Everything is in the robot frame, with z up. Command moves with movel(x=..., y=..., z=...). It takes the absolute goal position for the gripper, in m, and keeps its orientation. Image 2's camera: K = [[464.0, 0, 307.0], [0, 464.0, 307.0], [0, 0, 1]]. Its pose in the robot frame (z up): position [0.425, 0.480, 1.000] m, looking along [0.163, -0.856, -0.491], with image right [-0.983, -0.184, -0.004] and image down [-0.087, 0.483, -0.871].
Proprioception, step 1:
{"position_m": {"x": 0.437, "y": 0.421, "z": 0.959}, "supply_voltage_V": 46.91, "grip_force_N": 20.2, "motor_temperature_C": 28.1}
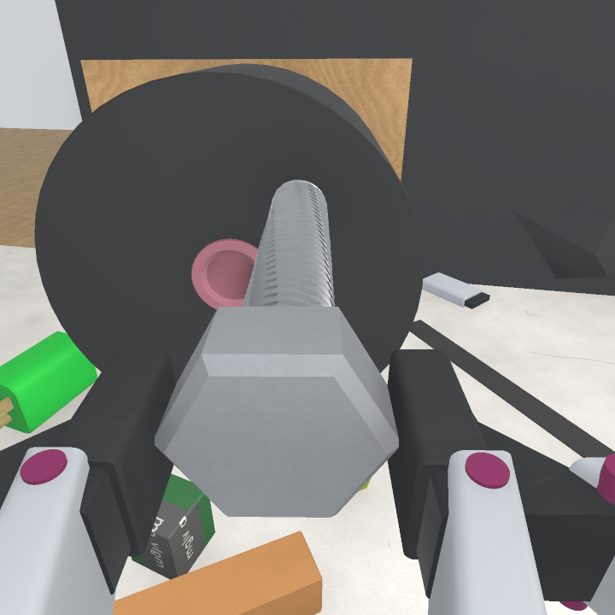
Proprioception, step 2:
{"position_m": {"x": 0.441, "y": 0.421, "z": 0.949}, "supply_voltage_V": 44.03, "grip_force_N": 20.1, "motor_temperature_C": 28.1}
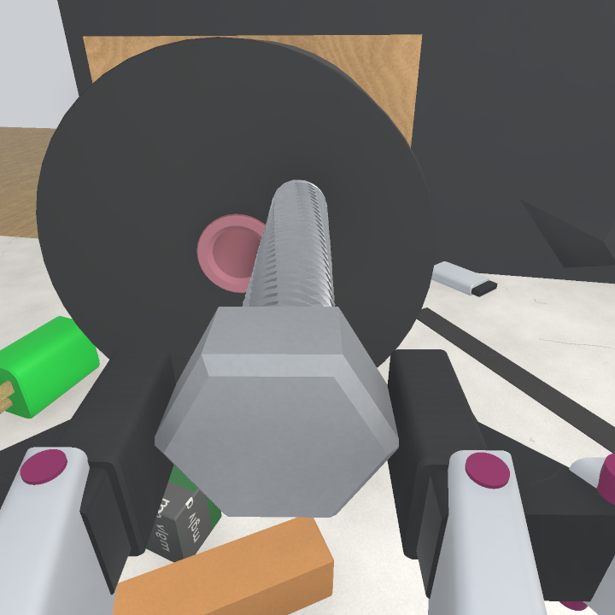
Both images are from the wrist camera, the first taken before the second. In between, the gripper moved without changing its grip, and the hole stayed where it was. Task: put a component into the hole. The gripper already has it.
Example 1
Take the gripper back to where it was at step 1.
movel(x=0.437, y=0.421, z=0.959)
